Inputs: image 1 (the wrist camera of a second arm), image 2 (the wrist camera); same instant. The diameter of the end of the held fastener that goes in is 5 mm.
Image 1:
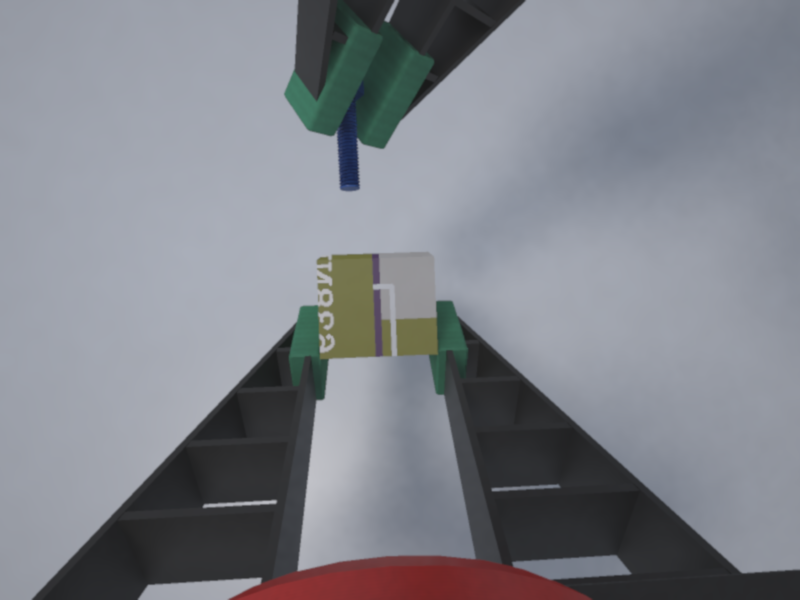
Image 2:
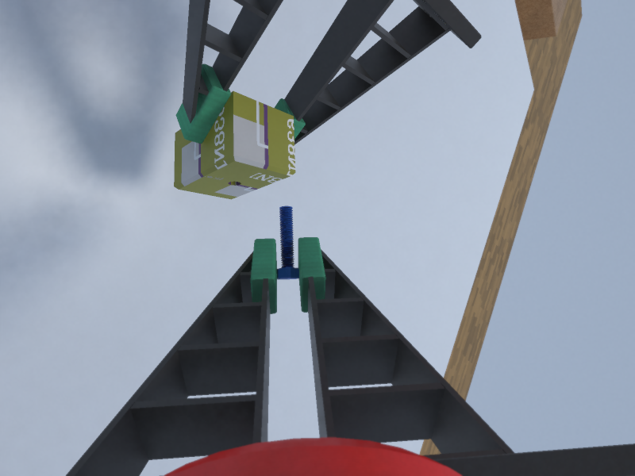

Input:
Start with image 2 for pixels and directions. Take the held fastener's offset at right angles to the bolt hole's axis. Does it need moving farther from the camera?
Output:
Yes.
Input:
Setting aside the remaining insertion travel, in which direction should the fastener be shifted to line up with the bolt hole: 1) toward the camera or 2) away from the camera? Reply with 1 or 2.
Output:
2
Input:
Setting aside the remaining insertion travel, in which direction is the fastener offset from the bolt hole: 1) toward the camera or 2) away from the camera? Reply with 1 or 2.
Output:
1
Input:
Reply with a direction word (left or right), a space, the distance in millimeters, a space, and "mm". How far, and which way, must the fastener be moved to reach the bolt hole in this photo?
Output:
left 19 mm
